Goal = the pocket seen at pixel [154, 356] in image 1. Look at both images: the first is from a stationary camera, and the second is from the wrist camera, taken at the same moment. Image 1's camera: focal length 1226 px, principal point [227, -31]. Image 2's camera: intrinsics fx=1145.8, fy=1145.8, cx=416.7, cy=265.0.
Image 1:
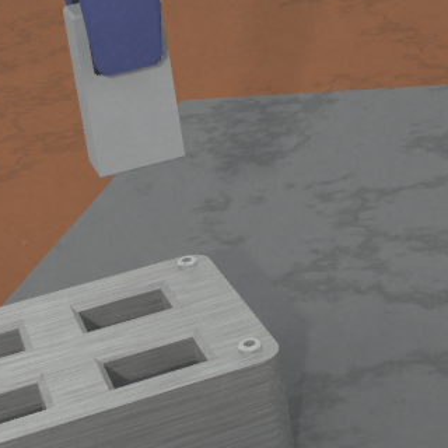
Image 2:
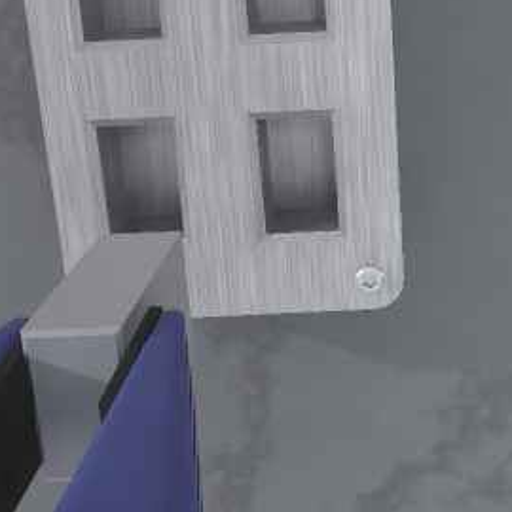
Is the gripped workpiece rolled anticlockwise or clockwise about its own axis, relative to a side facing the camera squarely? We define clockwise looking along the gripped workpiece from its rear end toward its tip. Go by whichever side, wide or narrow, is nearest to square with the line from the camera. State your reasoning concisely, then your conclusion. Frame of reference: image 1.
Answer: Across its tip, its midline runs from [98, 170] to [175, 151]
Square to the camera, that would run from [97, 168] to [176, 153]
So it's rolled about 11° anticlockwise
Final answer: anticlockwise
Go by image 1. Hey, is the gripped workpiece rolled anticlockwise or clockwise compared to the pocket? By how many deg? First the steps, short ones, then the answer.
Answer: Across its tip, its midline runs from [98, 170] to [175, 151]
Matched to the pocket, that would run from [98, 170] to [175, 151]
So it's rolled about 0°
Final answer: 0°
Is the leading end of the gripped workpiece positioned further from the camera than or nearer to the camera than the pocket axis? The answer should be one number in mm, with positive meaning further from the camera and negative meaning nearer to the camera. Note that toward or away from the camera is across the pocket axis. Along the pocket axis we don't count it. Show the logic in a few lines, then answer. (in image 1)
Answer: Image 1: tip at [137, 160], pocket at [154, 356]
Image 2: tip at [150, 294], pocket at [139, 185]
Let g be the gap along the axis, d the offset away from image 1's camera, and s the offset to the right in image 1
s ≈ 3.3 mm
In image 1 it looks 37.1 mm out along the axis: 0.88 g + 0.47 d = 37.1
In image 2 it looks 9.4 mm across the axis (right is positive): 0.86 d + 0.52 s = 9.4
Solving: g = 37.4 mm, d = 8.9 mm
Final answer: 8.9
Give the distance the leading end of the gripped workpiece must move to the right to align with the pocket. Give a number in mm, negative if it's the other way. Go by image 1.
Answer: -3.3
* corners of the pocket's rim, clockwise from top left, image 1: [101, 357], [191, 330], [208, 356], [114, 385]
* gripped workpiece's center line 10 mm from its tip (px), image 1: [129, 113]
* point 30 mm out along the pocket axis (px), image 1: [129, 215]
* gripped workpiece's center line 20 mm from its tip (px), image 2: [111, 357]
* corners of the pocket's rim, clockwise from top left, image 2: [93, 128], [170, 125], [183, 240], [109, 243]
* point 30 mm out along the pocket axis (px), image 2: [94, 244]
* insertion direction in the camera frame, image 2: [-0.03, -0.33, 0.94]
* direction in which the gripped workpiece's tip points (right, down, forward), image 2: [0.00, -0.33, 0.94]
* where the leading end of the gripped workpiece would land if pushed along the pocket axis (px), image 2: [194, 212]
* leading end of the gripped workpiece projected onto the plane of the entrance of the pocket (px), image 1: [166, 332]
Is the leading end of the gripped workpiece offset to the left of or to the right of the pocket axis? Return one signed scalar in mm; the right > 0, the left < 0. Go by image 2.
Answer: 8.5
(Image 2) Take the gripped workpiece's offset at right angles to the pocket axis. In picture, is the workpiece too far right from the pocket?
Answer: Yes
